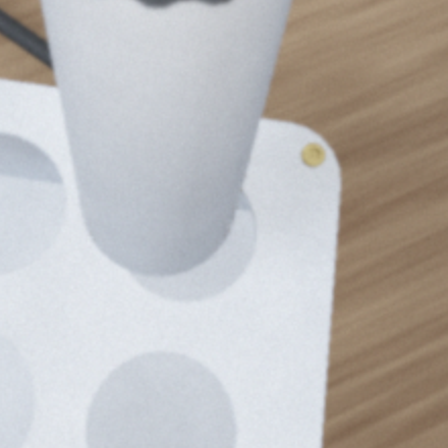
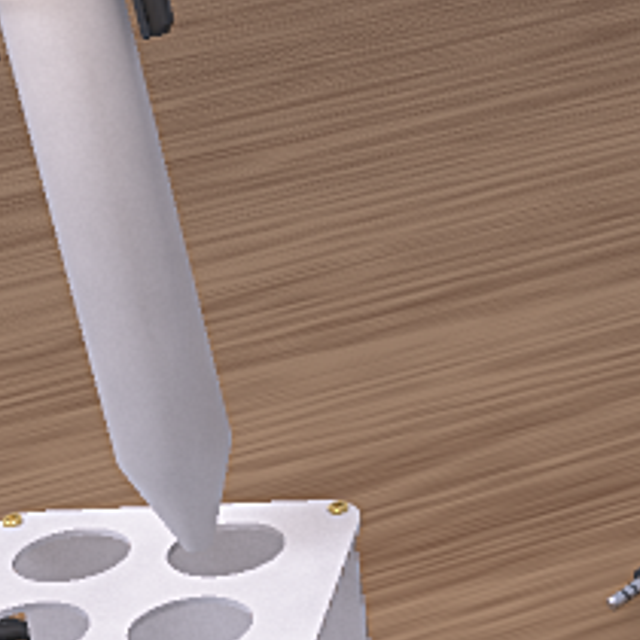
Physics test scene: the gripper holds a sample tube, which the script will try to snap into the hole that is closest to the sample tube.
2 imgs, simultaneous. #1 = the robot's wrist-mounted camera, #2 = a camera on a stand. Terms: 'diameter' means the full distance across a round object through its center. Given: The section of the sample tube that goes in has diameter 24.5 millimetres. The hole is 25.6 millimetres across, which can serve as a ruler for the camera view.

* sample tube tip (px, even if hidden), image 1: (157, 235)
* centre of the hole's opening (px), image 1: (185, 229)
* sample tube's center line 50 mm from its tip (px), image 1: (160, 138)
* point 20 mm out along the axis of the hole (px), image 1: (200, 207)
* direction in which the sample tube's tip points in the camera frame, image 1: [-0.03, 0.40, 0.92]
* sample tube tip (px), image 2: (199, 546)
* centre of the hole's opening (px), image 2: (225, 549)
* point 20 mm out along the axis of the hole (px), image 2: (211, 463)
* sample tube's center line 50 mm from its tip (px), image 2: (142, 322)
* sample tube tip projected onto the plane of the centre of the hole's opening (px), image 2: (200, 554)
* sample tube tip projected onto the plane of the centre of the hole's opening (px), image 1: (156, 237)
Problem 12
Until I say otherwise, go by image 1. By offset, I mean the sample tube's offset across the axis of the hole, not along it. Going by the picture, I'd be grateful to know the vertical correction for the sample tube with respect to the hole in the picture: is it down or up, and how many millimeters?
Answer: Up, 2 mm
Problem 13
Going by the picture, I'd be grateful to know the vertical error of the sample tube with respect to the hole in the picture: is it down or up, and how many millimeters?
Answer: Down, 2 mm
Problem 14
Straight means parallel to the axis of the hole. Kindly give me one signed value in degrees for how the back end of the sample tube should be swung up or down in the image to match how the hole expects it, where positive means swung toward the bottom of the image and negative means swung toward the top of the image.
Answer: +5°
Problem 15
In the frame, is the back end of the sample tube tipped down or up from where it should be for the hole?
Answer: up
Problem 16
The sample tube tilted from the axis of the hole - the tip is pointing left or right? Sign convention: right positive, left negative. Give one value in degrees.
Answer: +5
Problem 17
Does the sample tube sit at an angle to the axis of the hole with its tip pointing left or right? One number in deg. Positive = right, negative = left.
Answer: +5
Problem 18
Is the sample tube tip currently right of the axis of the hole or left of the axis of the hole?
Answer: left
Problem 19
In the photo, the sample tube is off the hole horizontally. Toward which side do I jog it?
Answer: The right side
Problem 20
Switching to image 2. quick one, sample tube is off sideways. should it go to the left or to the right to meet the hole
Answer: to the right
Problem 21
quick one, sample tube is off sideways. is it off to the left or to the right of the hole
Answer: to the left
